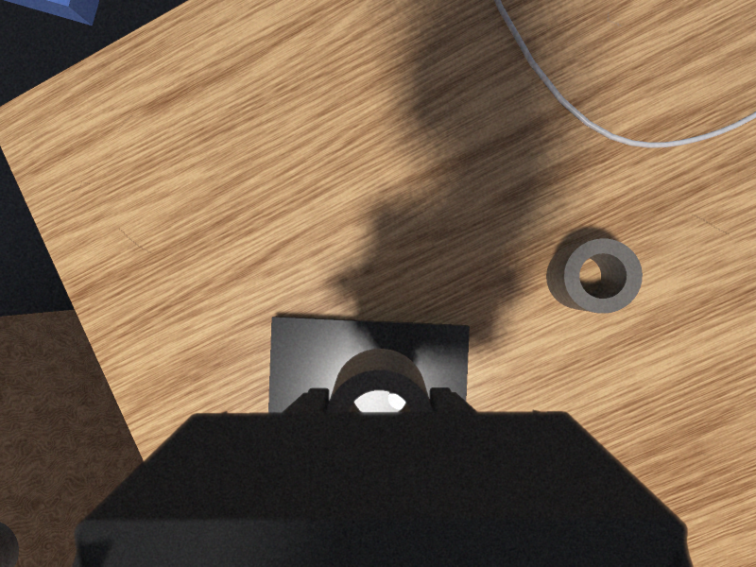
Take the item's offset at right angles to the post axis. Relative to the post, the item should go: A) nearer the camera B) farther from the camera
B

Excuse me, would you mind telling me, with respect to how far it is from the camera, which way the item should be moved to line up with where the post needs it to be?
Farther from the camera

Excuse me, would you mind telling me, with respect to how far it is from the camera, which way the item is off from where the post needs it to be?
Too near the camera

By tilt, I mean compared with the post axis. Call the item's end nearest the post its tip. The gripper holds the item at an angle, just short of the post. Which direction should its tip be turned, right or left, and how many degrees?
Right, 5 degrees

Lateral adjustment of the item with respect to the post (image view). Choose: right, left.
Right

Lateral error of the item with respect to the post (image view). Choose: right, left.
Left

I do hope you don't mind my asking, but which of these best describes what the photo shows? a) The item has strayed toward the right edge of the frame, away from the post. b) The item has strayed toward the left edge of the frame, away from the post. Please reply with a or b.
b

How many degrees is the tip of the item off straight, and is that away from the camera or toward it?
7°, toward the camera
